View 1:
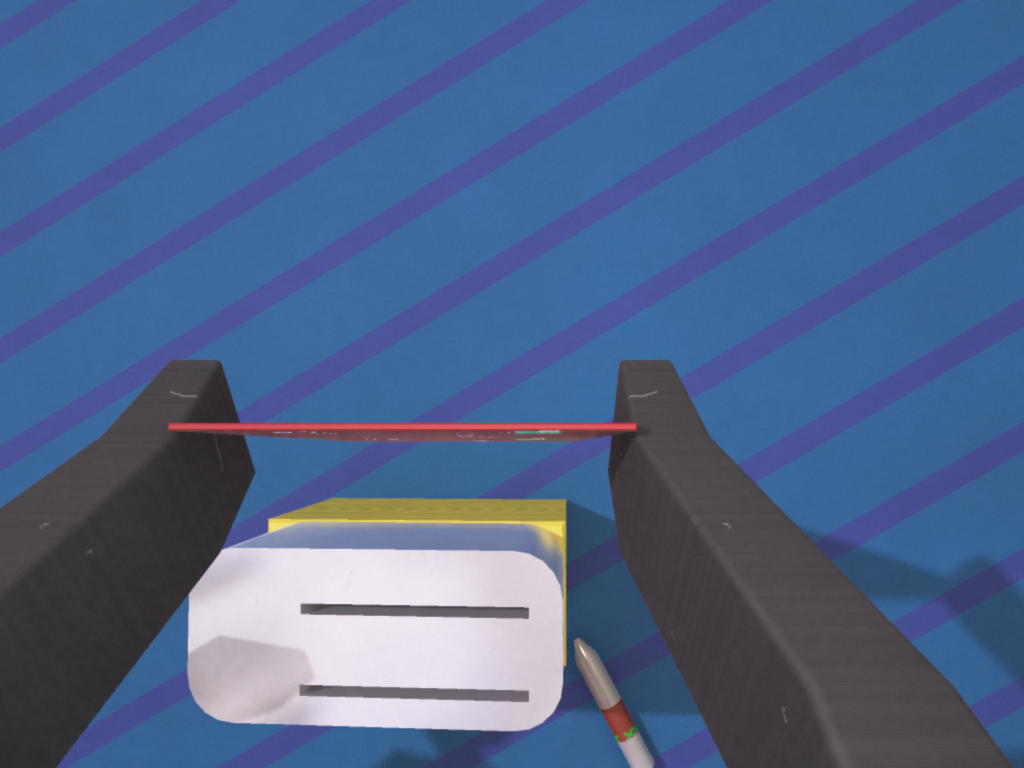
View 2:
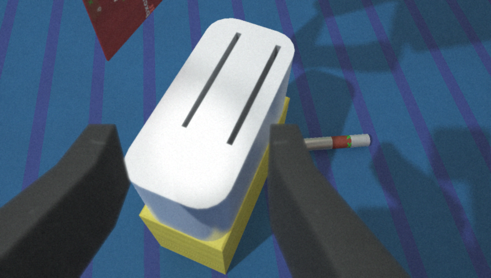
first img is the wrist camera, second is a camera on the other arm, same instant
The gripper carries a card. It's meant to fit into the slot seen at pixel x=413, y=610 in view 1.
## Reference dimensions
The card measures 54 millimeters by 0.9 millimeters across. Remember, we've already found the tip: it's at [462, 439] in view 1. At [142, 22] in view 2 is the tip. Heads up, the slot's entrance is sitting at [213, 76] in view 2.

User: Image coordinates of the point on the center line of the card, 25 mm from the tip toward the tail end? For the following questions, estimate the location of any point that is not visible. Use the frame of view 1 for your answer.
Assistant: [452, 437]

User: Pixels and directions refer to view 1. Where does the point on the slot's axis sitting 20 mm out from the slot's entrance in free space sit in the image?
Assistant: [392, 636]

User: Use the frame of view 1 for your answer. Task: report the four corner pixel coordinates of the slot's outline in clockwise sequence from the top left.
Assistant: [300, 603], [528, 607], [528, 618], [300, 614]

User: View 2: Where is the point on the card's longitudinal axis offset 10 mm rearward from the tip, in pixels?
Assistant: [137, 3]

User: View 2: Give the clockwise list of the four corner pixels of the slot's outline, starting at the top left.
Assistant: [236, 32], [241, 33], [186, 128], [180, 126]

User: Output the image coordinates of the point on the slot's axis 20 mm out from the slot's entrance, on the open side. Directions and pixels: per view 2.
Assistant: [210, 42]

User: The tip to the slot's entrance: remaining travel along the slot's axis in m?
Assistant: 0.004 m

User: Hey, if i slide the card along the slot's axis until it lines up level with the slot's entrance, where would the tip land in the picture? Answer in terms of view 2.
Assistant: [143, 28]

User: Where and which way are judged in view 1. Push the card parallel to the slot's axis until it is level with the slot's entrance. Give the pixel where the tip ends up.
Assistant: [464, 439]

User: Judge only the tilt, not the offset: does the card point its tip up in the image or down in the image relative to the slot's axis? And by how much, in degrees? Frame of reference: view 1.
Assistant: 3° down

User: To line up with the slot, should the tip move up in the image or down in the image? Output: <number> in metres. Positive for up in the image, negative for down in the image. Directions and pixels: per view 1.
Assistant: -0.041

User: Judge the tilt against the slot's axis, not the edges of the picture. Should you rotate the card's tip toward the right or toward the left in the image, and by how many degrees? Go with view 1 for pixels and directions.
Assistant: Toward the right, 4°

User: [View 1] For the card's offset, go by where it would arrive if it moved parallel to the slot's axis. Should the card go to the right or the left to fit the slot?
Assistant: It should go to the left.

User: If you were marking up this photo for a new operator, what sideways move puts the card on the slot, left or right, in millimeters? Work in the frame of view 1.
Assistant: Left, 12 mm

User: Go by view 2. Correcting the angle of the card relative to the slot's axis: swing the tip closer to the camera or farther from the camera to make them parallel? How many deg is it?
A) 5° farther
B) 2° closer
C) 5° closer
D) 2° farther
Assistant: A

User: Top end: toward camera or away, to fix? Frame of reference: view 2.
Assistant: toward
